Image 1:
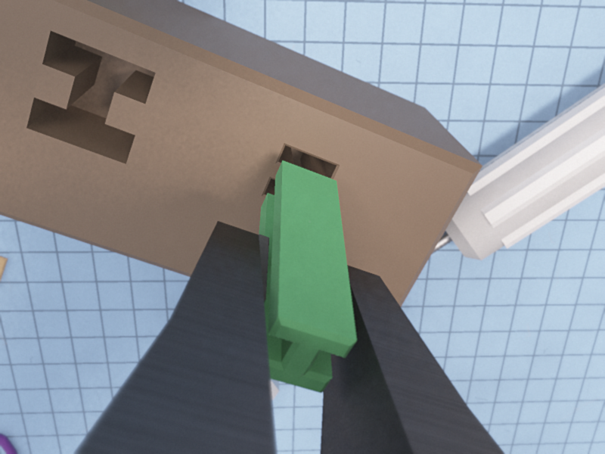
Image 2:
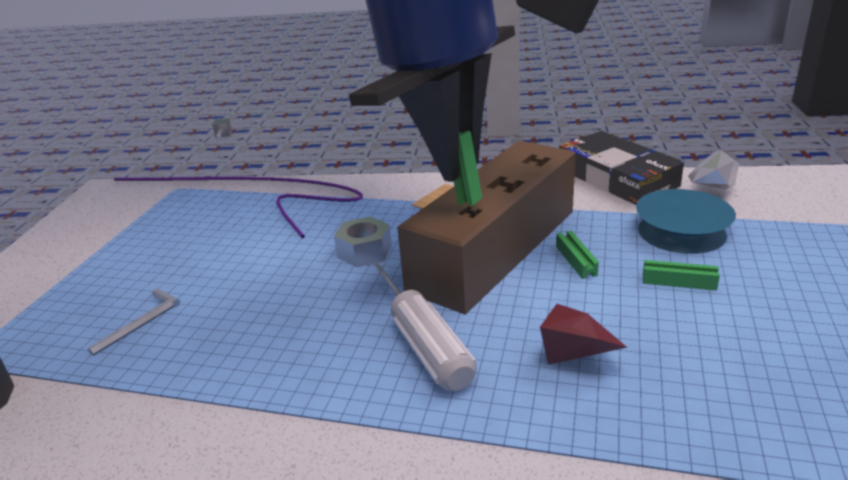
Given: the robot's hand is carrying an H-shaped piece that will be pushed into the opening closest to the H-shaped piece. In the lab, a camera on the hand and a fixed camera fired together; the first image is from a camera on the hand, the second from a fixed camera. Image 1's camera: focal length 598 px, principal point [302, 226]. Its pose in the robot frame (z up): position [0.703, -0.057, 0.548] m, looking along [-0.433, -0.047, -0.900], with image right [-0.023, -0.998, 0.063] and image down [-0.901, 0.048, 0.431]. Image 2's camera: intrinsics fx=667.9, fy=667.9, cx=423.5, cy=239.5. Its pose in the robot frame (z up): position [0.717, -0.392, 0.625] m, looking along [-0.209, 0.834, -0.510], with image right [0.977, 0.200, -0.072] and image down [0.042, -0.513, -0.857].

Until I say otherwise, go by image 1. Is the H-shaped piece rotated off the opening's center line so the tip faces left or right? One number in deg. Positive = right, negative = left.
4
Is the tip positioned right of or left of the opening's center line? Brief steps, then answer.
Tip at [298, 192], opening at [300, 180]
Gap along the axis ≈ 6.0 mm
Pushed straight in, it lands at [296, 180]
Its miss has a component of 3.8 px left
Scale that way ≈ 5.33 px/mm
Offset = 3.8 / 5.33 = 0.7 mm
Answer: Left
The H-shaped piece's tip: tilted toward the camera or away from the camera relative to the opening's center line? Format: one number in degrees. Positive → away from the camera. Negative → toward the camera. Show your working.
If it were straight, the H-shaped piece would be seen about 22° from end-on
It's seen about 30° from end-on
Its rear end leans 30 - 22 = 8° away from the camera, so its tip points toward the camera
Answer: -8
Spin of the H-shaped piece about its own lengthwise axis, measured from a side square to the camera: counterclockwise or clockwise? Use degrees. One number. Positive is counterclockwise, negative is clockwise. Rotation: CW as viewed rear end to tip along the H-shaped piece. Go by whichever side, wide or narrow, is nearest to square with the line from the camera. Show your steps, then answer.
Across its tip, its midline runs from [275, 183] to [321, 200]
Square to the camera, that would run from [273, 192] to [323, 191]
So it's rolled about 24° clockwise
Answer: -24
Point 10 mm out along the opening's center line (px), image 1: [303, 201]
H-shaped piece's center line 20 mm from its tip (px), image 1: [299, 259]
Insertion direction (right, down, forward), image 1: [-0.06, -0.43, 0.90]
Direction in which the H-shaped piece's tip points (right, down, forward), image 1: [-0.01, -0.56, 0.83]
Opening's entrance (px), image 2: [470, 211]
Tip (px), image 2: [470, 201]
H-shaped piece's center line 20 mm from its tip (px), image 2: [463, 169]
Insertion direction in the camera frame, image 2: [0.07, 0.86, 0.51]
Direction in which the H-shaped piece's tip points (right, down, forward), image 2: [0.20, 0.88, 0.43]
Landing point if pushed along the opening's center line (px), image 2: [470, 211]
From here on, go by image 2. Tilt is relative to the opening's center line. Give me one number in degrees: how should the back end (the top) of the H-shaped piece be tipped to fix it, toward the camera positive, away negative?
+4°
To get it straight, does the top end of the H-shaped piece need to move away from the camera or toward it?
Toward
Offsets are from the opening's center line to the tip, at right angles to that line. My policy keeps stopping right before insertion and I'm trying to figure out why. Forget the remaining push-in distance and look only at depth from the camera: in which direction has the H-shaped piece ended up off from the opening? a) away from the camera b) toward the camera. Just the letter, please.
a
